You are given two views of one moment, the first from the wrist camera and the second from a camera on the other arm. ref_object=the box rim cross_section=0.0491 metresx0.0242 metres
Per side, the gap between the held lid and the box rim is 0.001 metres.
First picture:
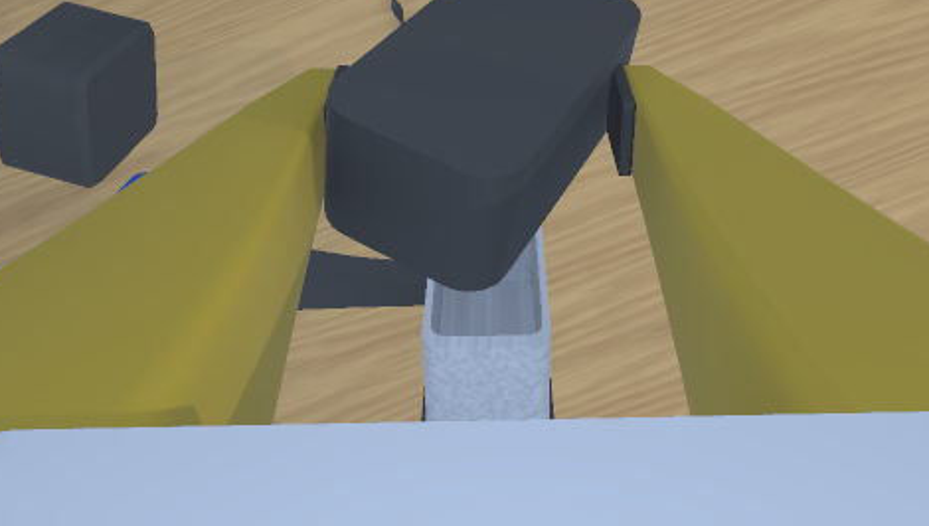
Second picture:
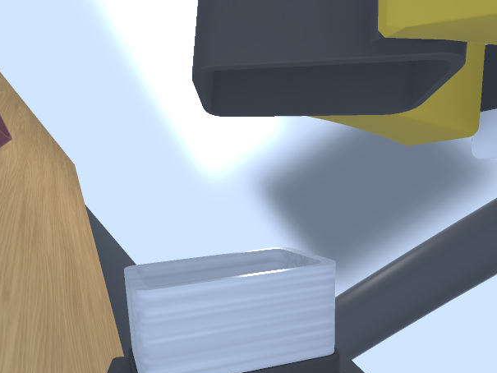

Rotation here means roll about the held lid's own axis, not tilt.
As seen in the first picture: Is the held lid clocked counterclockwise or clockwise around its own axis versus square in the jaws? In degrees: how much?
Clockwise, 29 degrees
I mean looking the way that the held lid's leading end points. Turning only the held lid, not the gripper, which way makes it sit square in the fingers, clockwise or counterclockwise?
Counterclockwise
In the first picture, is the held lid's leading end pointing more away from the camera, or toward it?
Away
